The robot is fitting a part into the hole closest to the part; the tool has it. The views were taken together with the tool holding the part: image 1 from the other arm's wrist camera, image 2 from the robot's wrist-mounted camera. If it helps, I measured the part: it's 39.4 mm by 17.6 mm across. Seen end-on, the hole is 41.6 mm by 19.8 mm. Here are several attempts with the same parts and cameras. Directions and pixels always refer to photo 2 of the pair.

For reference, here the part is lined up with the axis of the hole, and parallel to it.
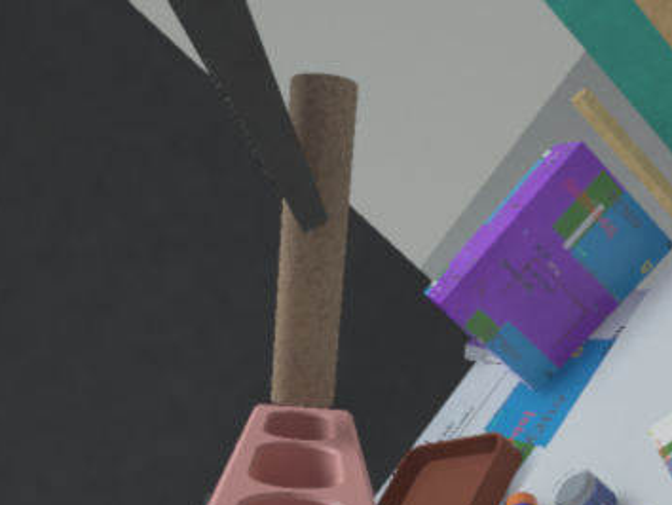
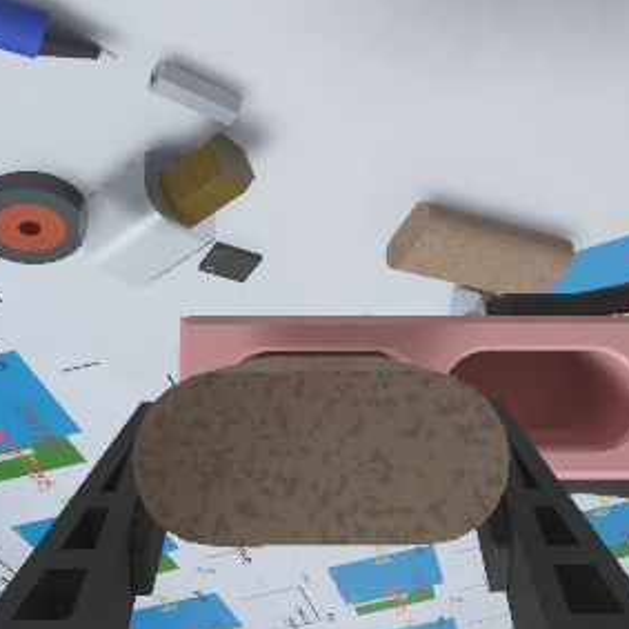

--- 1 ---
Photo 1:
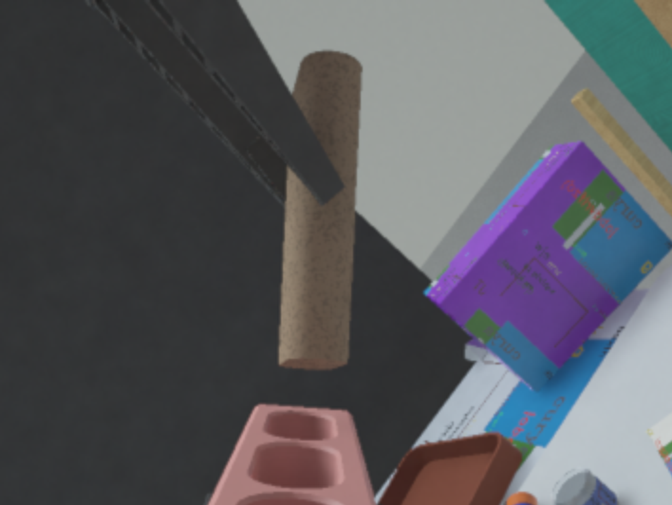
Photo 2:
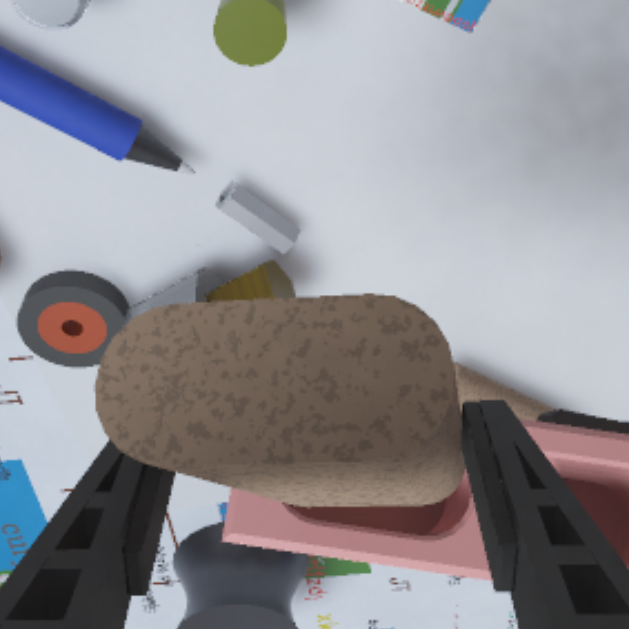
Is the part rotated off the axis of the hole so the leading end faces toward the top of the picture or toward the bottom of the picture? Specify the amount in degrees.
0°

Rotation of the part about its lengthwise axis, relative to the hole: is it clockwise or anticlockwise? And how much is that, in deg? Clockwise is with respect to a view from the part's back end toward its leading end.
8° anticlockwise

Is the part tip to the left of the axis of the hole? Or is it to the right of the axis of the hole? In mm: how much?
4 mm left

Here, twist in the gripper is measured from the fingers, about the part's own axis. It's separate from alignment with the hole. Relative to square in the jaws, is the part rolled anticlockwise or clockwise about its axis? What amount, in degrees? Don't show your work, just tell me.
0°
